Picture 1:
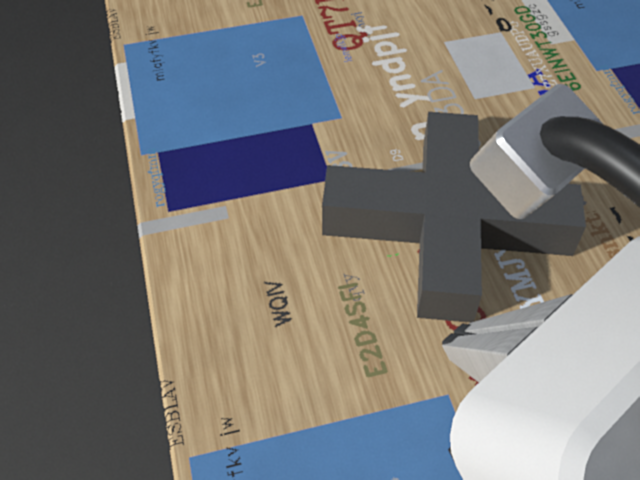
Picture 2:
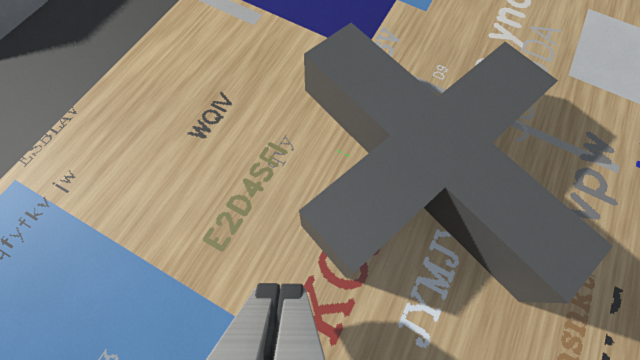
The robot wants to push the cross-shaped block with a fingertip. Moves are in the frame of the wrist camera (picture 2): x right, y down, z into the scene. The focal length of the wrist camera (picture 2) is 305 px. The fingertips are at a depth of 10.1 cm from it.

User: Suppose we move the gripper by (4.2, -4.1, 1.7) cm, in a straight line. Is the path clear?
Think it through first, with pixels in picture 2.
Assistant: Path of the gripper's tip: (281, 295) to (396, 171)
Height above the table: 1.9 cm to 1.9 cm
After 1.5 cm, a finger hits the cross-shaped block at (333, 251).
Answer: No.

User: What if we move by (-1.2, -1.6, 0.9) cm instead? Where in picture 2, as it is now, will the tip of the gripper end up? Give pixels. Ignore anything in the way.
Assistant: (249, 239)
